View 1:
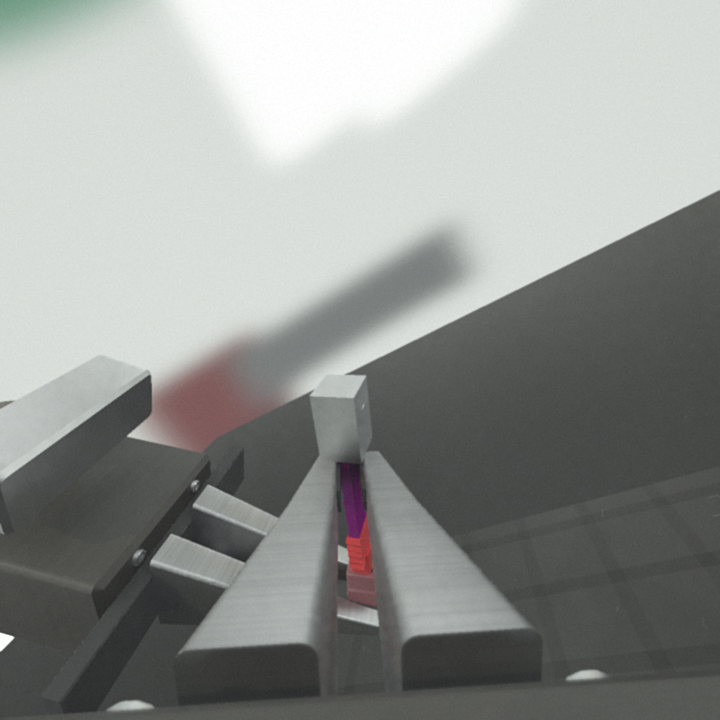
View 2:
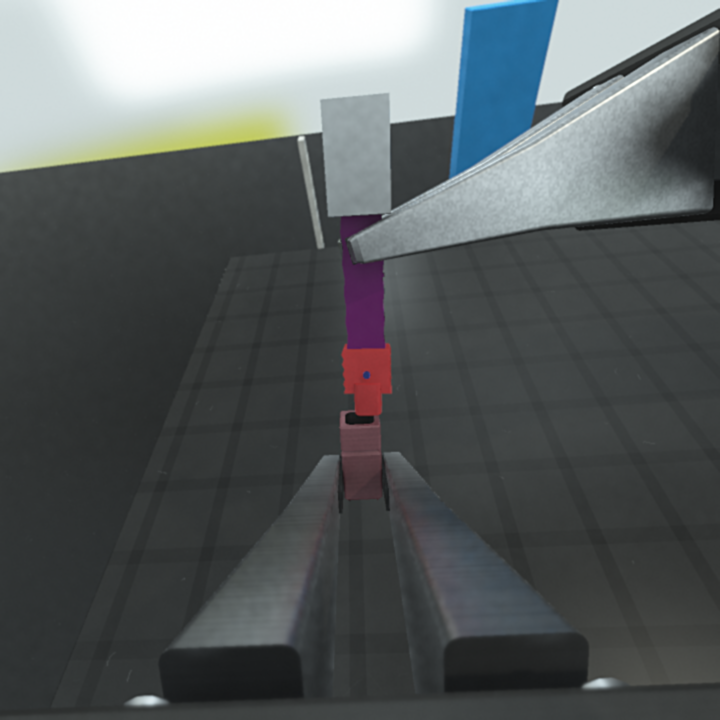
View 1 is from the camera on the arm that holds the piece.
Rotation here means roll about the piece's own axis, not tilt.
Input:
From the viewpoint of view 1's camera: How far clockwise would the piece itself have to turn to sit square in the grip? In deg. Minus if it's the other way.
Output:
-18

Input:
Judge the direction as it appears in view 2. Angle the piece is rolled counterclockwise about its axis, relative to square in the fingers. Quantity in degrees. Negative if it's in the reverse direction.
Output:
-18
